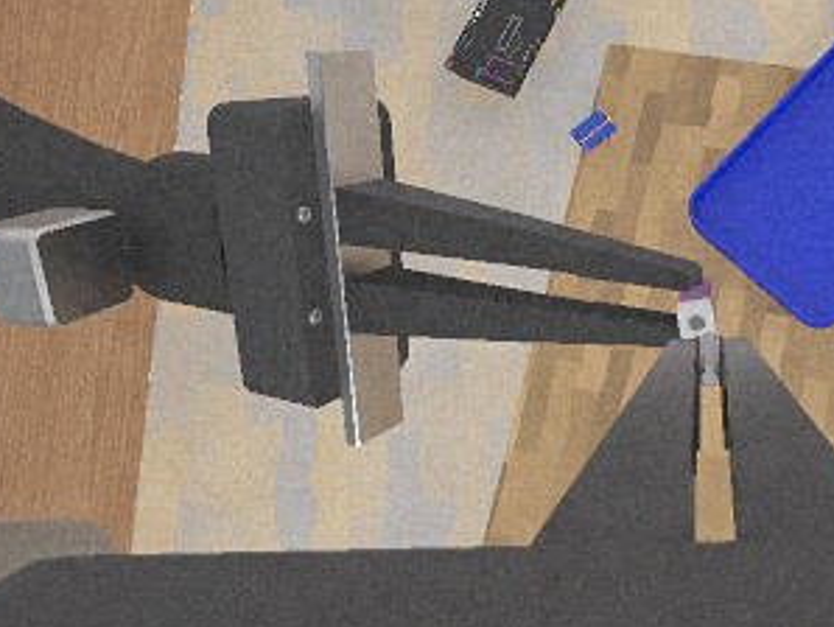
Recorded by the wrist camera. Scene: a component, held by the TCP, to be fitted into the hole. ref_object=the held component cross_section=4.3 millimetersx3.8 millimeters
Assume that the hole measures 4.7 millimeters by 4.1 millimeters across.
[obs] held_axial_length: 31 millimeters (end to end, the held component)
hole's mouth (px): (696,323)
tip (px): (708,339)
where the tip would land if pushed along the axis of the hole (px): (708,319)
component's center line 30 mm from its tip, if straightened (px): (709,376)

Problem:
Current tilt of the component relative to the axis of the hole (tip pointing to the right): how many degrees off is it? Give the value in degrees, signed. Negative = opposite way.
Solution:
0

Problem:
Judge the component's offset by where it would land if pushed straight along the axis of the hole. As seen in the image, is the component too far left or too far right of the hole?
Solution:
Too far right

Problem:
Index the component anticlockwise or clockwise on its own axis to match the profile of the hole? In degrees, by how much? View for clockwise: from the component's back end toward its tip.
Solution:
Can't tell exactly from this view: probably between 20° clockwise and 21° anticlockwise. A closer look or another angle would help.
